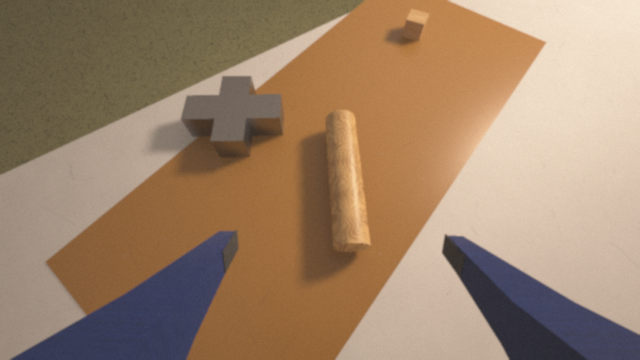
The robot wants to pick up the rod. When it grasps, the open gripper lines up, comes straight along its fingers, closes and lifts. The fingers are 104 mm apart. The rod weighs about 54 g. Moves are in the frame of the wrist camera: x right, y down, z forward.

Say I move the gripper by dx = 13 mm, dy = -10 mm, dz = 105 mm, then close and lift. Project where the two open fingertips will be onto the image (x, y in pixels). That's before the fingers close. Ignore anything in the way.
(286, 203) and (405, 205)

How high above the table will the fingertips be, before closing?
12 mm

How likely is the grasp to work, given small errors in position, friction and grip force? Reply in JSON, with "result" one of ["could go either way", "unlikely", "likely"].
{"result": "likely"}

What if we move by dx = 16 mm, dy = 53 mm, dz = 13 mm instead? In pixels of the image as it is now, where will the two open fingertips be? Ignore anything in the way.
(273, 329) and (461, 334)
